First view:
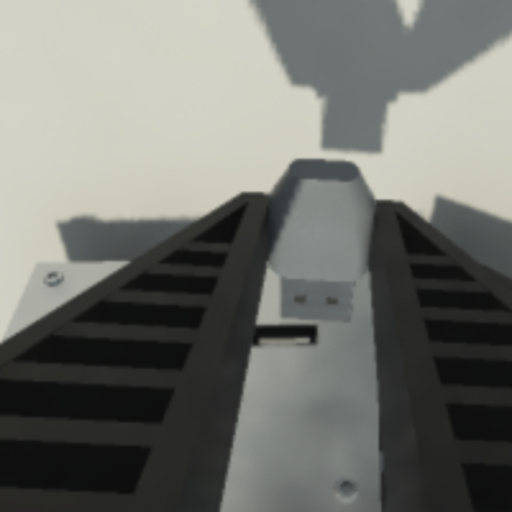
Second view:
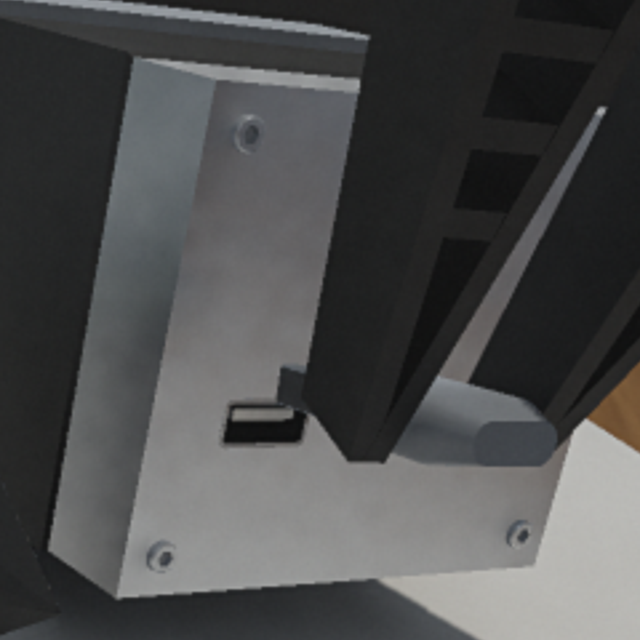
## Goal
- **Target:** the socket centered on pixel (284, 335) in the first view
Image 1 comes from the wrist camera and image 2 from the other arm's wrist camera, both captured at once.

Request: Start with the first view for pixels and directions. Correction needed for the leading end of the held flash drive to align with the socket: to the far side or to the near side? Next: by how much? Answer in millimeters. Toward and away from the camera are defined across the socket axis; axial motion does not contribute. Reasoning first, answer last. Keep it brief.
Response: The first view: tip at [315, 310], socket at [284, 335]
The second view: tip at [320, 384], socket at [265, 423]
Let g be the gap along the axis, d the offset away from the first view's camera, and s the offset to the right in the first view
s ≈ 6.1 mm
In the first view it looks 3.4 mm out along the axis: 0.69 g + 0.72 d - 0.02 s = 3.4
In the second view it looks -6.6 mm across the axis (down is positive): 0.88 d + 0.47 s = -6.6
Solving: g = 16.3 mm, d = -10.8 mm
So: Far side, 10.8 mm
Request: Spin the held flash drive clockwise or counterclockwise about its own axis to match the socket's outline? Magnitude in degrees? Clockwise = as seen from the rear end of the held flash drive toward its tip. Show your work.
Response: Across its tip, its midline runs from [281, 308] to [350, 312]
Matched to the socket, that would run from [281, 309] to [350, 312]
So it's rolled about 1° clockwise
So: Counterclockwise, 1°
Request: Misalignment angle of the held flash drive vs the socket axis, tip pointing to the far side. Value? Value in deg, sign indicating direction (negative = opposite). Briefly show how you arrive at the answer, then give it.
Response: If it were straight, the held flash drive would be seen about 45° from end-on
It's seen about 38° from end-on
Its rear end leans 45 - 38 = 7° to the near side, so its tip points to the far side
So: 7
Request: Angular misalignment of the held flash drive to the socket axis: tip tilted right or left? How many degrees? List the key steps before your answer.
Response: Tip at [315, 310]
30 mm back along its center line: [323, 184]
If it were straight, that would be at [304, 169]
The difference has a component of 16.4 px right
At about 6.69 px/mm, that's 16.4 / 6.69 = 2.5 mm
Its rear end leans asin(2.5 / 30) = 5° that way, so its tip points left
So: Left, 5°
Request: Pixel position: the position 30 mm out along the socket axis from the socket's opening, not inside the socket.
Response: [270, 214]
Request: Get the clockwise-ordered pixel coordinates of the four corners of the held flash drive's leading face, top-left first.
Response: [282, 298], [350, 302], [350, 323], [280, 319]
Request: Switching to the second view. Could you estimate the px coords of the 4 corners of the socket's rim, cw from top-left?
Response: [229, 404], [309, 403], [300, 442], [221, 444]
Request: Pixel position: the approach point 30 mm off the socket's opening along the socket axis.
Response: [428, 505]
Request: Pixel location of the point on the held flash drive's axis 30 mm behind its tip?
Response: [495, 437]
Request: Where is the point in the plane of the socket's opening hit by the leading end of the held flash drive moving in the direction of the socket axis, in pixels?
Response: [235, 345]
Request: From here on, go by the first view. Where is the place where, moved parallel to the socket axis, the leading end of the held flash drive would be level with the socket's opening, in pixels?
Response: [320, 373]
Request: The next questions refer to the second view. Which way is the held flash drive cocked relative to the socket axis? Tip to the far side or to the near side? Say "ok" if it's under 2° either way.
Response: Far side
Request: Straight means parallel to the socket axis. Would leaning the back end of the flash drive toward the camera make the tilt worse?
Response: Yes
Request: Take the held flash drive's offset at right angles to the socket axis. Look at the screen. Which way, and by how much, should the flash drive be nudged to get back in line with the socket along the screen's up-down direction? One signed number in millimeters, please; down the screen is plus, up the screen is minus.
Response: +6.8 mm
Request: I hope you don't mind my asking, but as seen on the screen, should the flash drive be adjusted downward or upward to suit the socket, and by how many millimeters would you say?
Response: Downward, 6.8 mm
